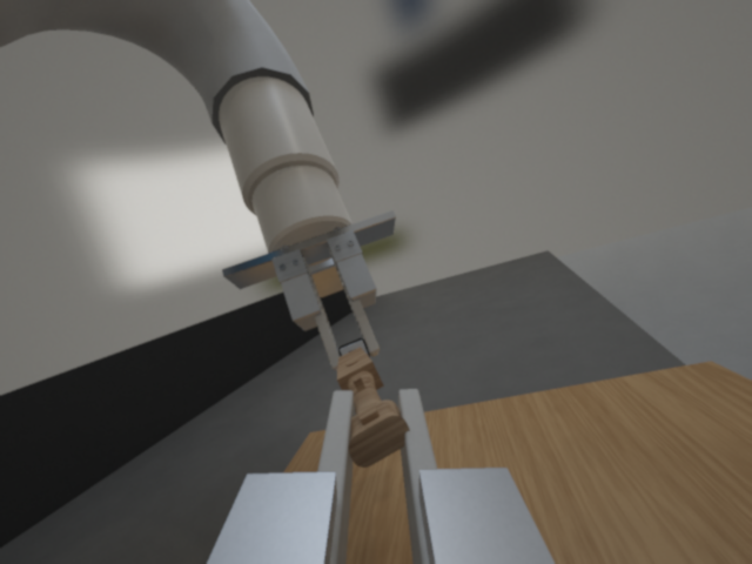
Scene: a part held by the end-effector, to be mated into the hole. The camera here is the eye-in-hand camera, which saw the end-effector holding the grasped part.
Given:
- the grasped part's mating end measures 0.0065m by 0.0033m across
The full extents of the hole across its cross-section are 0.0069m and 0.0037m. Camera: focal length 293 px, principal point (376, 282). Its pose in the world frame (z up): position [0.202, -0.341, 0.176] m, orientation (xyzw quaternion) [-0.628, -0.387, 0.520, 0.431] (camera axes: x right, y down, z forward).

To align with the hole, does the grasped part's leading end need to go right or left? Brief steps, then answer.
Tip at (351, 354), hole at (354, 353)
Gap along the axis ≈ 6.0 mm
Pushed straight in, it lands at (351, 354)
Its miss has a component of 2.6 px left
Scale that way ≈ 1.86 px/mm
Offset = 2.6 / 1.86 = 1.4 mm
Final answer: right
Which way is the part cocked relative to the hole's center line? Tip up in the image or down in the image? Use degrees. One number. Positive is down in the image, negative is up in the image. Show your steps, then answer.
Tip at (351, 354)
50 mm back along its center line: (362, 388)
If it were straight, that would be at (349, 358)
The difference has a component of 29.7 px down in the image
At about 2.96 px/mm, that's 29.7 / 2.96 = 10.0 mm
Its back end leans asin(10.0 / 50) = 12° that way, so its tip points up in the image
Final answer: -12
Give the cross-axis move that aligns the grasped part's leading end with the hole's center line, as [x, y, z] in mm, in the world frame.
[0.0, 1.5, 0.0]
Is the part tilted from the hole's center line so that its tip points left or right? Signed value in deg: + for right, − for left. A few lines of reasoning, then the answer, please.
Tip at (351, 354)
50 mm back along its center line: (362, 388)
If it were straight, that would be at (349, 358)
The difference has a component of 13.0 px right
At about 2.84 px/mm, that's 13.0 / 2.84 = 4.6 mm
Its back end leans asin(4.6 / 50) = 5° that way, so its tip points left
Final answer: -5
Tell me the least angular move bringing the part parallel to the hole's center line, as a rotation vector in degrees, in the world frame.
[0, -13, -1]
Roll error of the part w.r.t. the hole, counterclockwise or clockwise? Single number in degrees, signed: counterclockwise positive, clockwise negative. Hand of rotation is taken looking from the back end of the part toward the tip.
+5
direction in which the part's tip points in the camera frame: [-0.16, 0.01, 0.99]
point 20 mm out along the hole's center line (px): (354, 354)
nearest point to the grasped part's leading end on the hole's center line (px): (354, 353)
